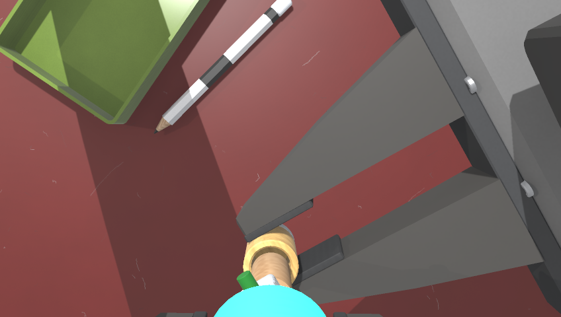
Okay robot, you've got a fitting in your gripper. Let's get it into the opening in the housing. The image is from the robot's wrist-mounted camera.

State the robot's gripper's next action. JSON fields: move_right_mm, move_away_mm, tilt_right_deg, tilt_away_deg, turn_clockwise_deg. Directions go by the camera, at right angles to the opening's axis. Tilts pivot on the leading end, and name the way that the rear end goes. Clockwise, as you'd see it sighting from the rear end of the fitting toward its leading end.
{"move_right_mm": 0.0, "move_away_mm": 0.0, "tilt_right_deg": 0, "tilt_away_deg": 0, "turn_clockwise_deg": 0}
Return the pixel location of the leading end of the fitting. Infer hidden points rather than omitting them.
(270, 270)
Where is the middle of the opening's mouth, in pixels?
(270, 267)
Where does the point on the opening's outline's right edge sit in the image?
(290, 267)
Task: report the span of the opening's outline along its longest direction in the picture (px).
40 px
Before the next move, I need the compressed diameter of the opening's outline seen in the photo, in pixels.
38 px
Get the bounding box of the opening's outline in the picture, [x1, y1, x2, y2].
[251, 247, 290, 286]
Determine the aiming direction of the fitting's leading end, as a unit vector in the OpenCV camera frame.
[-0.02, -0.10, 1.00]
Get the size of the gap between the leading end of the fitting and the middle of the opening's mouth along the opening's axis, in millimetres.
3.0 mm
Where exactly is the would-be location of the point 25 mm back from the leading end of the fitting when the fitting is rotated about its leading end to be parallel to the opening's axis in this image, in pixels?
(270, 308)
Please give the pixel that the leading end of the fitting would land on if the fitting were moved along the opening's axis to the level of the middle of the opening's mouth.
(270, 267)
